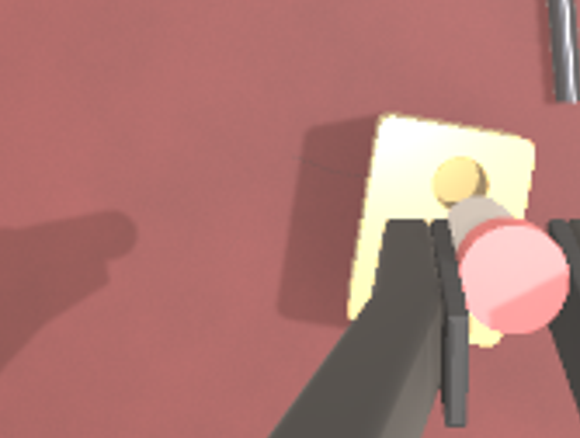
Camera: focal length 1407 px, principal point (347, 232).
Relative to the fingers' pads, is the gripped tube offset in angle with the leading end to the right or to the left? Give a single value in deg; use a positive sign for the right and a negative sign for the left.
0
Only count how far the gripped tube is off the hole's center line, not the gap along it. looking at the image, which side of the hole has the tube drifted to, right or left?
left
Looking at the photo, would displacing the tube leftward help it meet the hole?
No
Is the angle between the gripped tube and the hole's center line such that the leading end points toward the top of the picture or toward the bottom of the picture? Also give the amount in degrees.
0°
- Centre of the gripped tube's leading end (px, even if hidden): (477, 230)
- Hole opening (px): (460, 185)
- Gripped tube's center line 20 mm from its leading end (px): (492, 251)
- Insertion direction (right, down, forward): [0.00, -0.12, 0.99]
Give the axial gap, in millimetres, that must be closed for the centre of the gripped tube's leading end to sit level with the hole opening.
Hard to tell from nearly end-on: about 67 to 95 mm. A side view would help.
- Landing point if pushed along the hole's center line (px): (438, 179)
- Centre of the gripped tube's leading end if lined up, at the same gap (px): (508, 238)
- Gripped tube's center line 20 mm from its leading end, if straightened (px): (492, 251)
